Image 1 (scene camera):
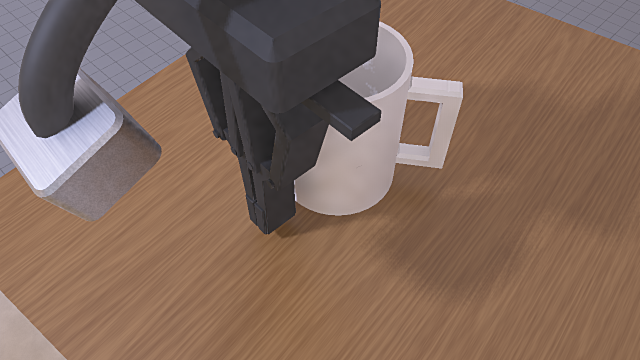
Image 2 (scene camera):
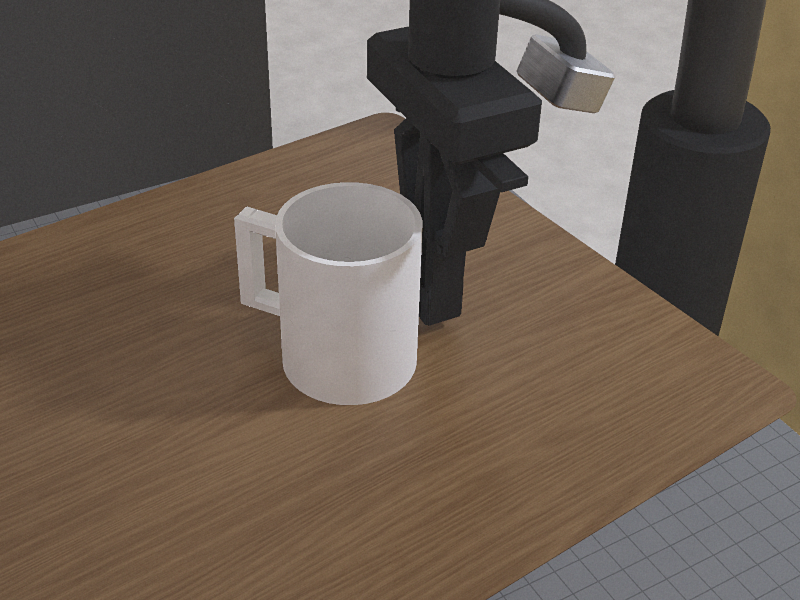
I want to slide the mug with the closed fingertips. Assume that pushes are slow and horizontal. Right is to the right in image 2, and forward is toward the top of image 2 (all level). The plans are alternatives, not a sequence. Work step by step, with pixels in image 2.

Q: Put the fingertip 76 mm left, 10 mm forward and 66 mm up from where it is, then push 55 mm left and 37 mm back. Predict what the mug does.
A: Center of mass: (338, 299)
Path: (301, 203) to (189, 241)
Looking along the push, its line passes 44 mm right of the center of mass.
Pushing on the right turns it counterclockwise.
Answer: It slides, and turns counterclockwise by about 25° (seen from above).

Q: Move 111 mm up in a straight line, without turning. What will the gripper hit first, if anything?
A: Path of the gripper's tip: (437, 312) to (446, 143)
Height above the table: 9 mm to 119 mm
Nothing is in the way.
Answer: Nothing
